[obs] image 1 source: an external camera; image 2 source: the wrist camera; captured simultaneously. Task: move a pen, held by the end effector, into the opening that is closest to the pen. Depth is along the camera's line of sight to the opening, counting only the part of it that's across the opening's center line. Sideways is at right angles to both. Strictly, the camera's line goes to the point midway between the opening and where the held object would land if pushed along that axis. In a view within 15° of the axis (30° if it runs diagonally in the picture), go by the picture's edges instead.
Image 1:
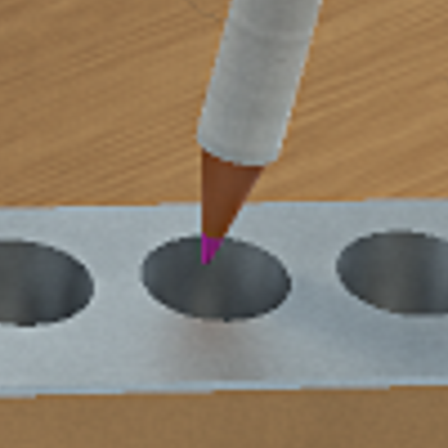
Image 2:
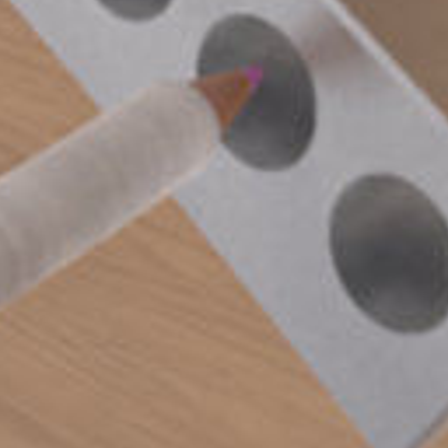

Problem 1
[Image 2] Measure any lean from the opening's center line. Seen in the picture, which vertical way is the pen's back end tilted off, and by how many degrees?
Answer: Down, 6°
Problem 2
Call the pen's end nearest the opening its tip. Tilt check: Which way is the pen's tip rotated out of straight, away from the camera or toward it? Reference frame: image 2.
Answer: The tip is rotated 7° away from the camera.
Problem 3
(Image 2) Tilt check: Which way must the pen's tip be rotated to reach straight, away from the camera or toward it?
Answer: The tip must be rotated 7° toward the camera.
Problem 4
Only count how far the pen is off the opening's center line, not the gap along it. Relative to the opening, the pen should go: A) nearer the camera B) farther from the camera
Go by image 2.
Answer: B
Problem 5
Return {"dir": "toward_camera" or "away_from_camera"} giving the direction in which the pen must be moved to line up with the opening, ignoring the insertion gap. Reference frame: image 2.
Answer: {"dir": "away_from_camera"}
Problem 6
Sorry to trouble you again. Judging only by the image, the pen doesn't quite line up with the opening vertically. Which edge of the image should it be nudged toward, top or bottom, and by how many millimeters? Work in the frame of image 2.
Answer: Bottom, 1.8 mm
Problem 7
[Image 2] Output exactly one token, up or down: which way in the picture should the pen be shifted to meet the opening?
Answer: down
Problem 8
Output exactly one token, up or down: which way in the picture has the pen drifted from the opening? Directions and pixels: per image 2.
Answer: up
